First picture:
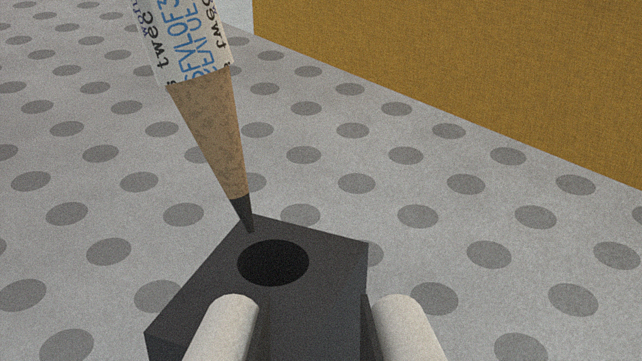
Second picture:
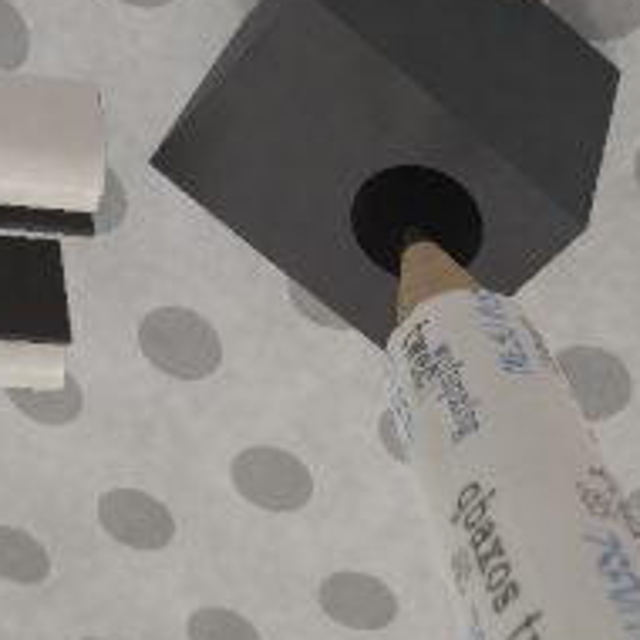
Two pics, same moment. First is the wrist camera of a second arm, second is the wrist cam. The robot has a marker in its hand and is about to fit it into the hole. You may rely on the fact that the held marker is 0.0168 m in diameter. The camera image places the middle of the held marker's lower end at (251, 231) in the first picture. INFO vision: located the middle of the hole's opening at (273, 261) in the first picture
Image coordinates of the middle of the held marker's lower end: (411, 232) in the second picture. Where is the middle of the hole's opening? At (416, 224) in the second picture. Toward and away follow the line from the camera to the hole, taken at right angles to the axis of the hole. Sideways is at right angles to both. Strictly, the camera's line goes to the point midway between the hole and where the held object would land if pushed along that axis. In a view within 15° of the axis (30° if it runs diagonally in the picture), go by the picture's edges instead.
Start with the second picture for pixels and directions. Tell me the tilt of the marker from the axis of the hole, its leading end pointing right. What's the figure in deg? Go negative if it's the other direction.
-15
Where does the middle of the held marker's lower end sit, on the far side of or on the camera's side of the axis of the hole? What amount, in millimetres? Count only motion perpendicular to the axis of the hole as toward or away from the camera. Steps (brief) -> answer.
The second picture: leading end at (411, 232), hole at (416, 224)
The first picture: leading end at (251, 231), hole at (273, 261)
Let g be the gap along the axis, d the offset away from the second picture's camera, and s the offset to the right in the second picture
s ≈ -0.2 mm
In the second picture it looks 1.1 mm out along the axis: 0.55 g + 0.83 d = 1.1
In the first picture it looks 7.1 mm out along the axis: 0.76 g - 0.07 d + 0.64 s = 7.1
Solving: g = 9.1 mm, d = -4.7 mm
Final answer: 4.7 mm to the camera's side
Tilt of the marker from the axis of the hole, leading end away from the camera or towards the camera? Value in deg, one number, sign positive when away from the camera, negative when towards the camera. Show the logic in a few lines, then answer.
Leading end at (411, 232)
50 mm back along its center line: (487, 420)
If it were straight, that would be at (313, 504)
The difference has a component of 111.8 px towards the camera
At about 7.86 px/mm, that's 111.8 / 7.86 = 14.2 mm
Its tail end leans asin(14.2 / 50) = 16° that way, so its leading end points away from the camera
Final answer: 16
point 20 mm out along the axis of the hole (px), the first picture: (269, 192)
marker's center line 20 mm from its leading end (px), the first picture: (223, 151)
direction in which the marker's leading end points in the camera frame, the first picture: [0.28, 0.91, 0.29]
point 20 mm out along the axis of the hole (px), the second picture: (383, 313)
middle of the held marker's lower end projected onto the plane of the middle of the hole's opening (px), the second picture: (426, 194)
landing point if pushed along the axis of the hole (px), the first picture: (253, 262)
